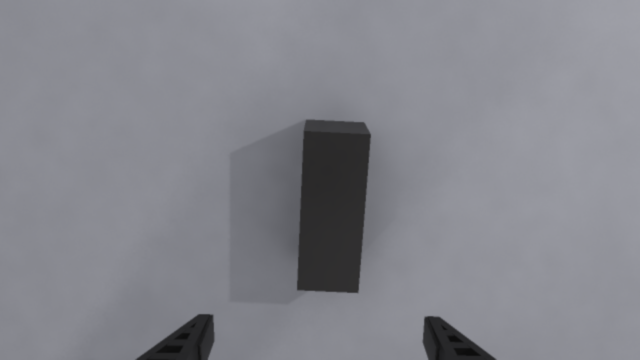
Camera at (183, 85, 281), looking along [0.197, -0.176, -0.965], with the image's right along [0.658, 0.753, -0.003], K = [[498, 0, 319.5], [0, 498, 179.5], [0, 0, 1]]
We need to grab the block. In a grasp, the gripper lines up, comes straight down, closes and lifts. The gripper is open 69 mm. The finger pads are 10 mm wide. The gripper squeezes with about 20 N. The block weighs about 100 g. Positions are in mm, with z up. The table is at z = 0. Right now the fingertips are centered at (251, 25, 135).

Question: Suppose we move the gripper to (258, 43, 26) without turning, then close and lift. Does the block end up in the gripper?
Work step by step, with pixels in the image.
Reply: Open fingertips: (290, 204) and (419, 206)
Their height above the table: 26 mm
Way in: clear.
The fingers overlap it by 13 mm from their tips.
Width at the pads: 32 mm
Once gripped, the pads press on it head-on.
Weight: about 100 g
Center of mass: (331, 204), 1 mm horizontally from the middle of where it's gripped
The pads can hold that.
Answer: Yes

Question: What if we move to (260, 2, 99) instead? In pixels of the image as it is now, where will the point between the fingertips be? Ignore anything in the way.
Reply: (294, 327)
